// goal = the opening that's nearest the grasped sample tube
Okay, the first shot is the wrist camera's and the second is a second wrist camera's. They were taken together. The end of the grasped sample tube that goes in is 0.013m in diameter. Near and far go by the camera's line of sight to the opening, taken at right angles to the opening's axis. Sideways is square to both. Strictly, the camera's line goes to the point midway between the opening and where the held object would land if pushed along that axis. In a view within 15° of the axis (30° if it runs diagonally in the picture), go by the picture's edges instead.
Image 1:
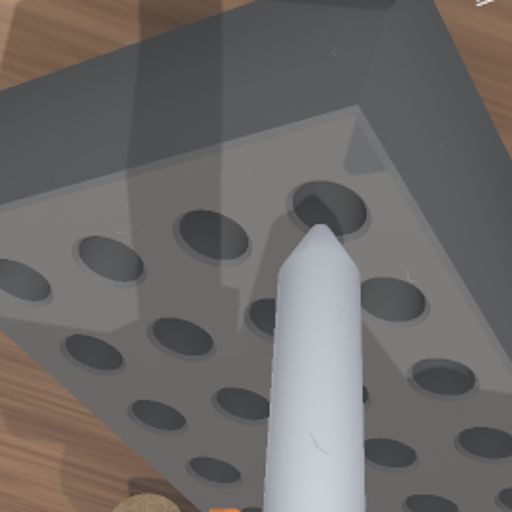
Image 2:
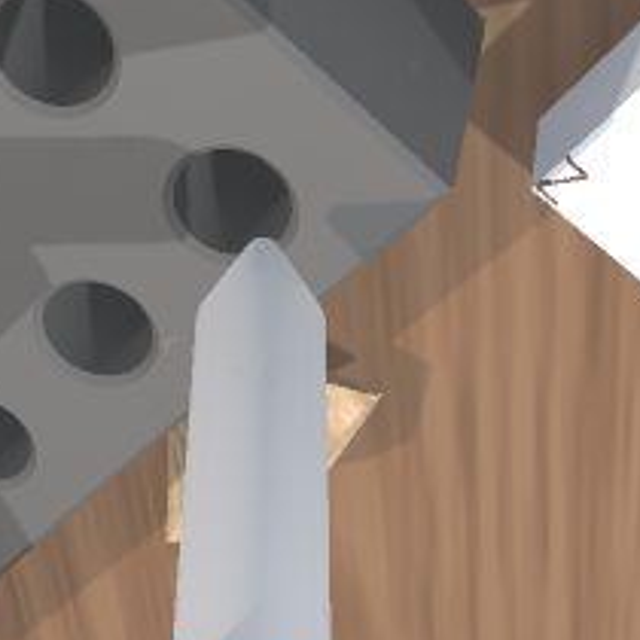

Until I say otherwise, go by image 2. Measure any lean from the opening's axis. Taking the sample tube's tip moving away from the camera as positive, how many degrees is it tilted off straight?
-5.5°

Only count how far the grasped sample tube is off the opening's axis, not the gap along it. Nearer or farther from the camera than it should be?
nearer

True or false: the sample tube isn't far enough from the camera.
True

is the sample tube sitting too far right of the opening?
yes

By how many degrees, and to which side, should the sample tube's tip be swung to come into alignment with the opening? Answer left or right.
12.3 degrees, right
